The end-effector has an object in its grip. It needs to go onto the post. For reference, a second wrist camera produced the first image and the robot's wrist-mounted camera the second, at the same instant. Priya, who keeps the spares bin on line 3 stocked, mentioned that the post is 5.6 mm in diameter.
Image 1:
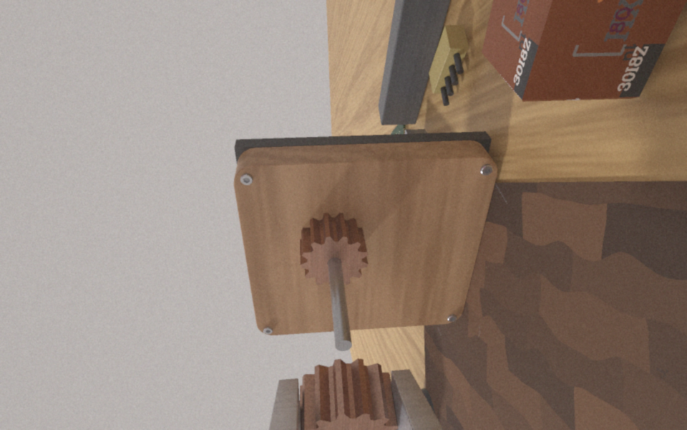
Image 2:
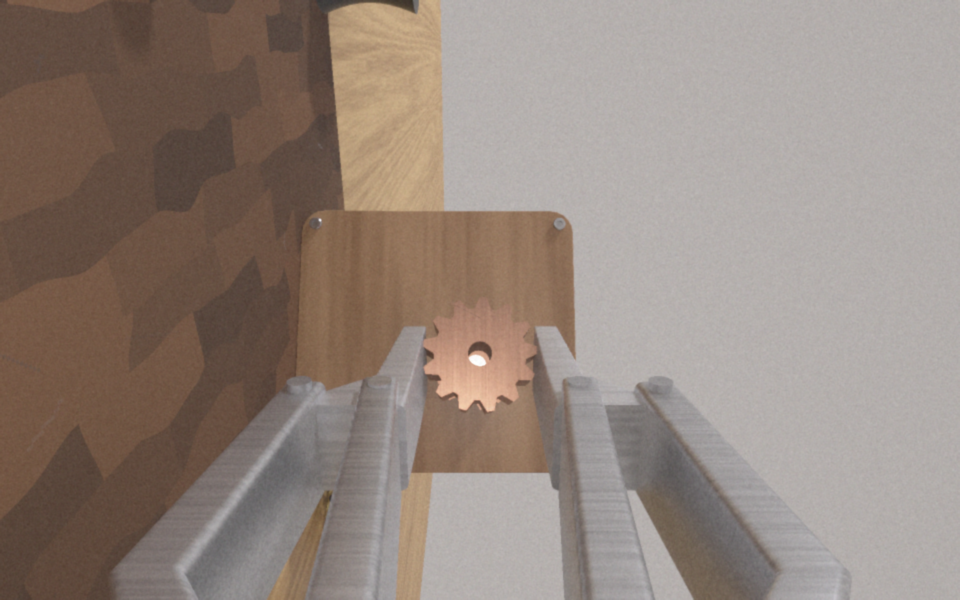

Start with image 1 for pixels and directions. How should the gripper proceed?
Tilt the object's tail end 4° toward the camera, pivoting on its leading end. Move the object 0.7 mm right. Then guide it straight on.
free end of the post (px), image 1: [343, 345]
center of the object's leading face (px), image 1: [345, 383]
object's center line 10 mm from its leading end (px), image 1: [347, 415]
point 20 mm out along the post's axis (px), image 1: [349, 401]
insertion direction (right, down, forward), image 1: [-0.09, -0.59, 0.80]
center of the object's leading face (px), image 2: [478, 361]
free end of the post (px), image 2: [475, 365]
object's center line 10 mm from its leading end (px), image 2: [479, 356]
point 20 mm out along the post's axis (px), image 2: [475, 361]
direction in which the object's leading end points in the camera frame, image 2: [-0.03, 0.22, 0.97]
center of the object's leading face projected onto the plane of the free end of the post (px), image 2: [478, 363]
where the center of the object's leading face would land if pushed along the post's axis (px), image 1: [341, 346]
